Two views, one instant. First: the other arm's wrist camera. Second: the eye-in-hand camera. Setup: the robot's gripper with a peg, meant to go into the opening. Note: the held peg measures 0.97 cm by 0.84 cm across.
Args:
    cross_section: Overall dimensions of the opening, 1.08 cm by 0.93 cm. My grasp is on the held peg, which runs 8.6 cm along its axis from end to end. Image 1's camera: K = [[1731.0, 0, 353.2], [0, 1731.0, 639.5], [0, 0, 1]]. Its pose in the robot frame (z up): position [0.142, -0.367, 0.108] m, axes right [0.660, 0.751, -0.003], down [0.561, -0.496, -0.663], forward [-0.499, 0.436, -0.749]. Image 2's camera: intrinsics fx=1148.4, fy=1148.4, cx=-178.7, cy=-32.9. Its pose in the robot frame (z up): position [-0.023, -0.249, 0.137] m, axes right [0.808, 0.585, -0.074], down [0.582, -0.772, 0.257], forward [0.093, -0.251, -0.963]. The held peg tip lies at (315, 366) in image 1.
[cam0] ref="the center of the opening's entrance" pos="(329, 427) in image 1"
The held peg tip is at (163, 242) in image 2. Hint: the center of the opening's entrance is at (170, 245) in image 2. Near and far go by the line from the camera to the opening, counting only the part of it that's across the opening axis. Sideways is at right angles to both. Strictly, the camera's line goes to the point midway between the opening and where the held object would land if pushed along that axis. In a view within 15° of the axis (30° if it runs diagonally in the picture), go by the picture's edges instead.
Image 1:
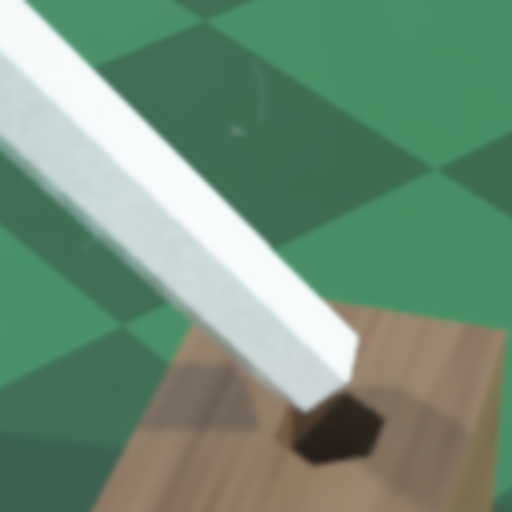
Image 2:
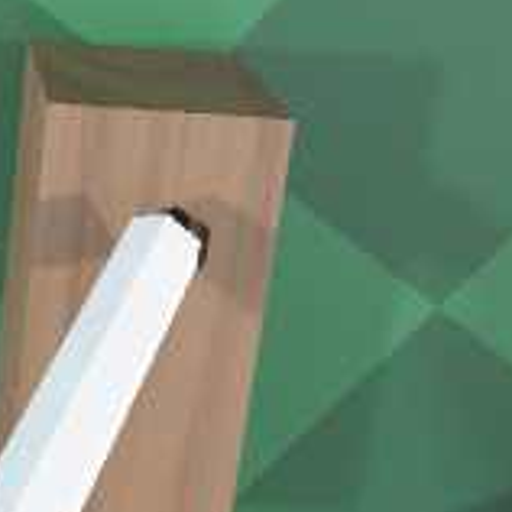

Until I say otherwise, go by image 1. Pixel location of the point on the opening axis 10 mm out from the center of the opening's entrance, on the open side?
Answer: (328, 343)
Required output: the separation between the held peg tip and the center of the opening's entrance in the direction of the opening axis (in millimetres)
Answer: 5
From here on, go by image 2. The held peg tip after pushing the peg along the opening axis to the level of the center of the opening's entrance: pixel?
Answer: (156, 225)
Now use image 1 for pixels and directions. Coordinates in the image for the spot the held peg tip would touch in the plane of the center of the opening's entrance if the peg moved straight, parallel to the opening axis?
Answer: (316, 404)
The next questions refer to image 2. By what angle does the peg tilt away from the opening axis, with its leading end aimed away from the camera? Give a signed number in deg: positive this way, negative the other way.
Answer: -4
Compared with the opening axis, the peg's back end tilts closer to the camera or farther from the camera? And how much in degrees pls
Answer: 4 degrees farther
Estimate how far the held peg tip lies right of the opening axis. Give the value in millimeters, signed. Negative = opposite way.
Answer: -1
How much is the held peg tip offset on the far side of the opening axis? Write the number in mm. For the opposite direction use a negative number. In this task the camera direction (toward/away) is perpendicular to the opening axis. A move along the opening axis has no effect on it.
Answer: -3
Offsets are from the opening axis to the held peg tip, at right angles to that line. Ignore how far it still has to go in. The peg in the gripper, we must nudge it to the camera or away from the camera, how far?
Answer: Away from the camera, 3 mm.
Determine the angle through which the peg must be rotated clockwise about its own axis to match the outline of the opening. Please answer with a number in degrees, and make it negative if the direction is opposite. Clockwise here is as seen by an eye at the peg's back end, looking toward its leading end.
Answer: 0
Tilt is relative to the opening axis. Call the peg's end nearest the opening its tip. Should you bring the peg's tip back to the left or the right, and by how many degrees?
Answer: The left, 34°
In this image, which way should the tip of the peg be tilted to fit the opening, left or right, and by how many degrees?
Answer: Left, 34 degrees
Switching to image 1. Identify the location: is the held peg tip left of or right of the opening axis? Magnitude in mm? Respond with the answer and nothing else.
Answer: 1 mm left
